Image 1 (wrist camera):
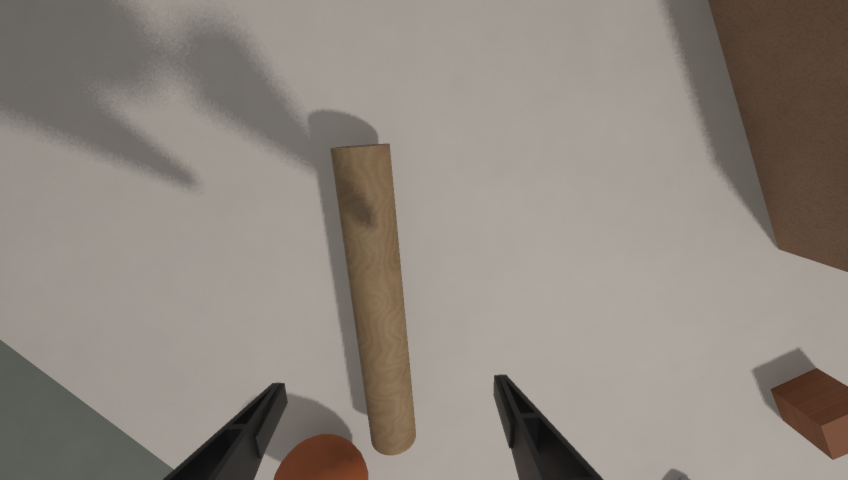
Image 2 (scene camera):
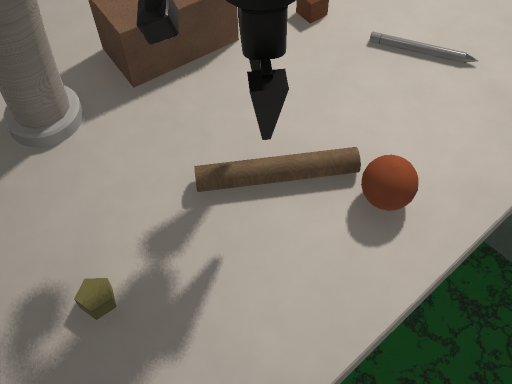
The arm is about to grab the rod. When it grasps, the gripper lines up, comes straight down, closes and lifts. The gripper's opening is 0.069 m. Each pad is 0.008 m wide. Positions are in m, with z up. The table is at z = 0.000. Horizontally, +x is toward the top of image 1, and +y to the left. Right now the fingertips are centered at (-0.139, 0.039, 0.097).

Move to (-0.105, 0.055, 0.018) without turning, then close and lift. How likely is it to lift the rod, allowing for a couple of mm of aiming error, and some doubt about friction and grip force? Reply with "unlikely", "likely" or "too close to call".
too close to call

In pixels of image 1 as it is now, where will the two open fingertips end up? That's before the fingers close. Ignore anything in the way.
(301, 231) and (435, 227)

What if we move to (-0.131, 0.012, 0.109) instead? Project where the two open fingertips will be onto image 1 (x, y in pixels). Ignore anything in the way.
(363, 396) and (594, 388)

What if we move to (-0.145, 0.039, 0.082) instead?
(302, 377) and (484, 371)
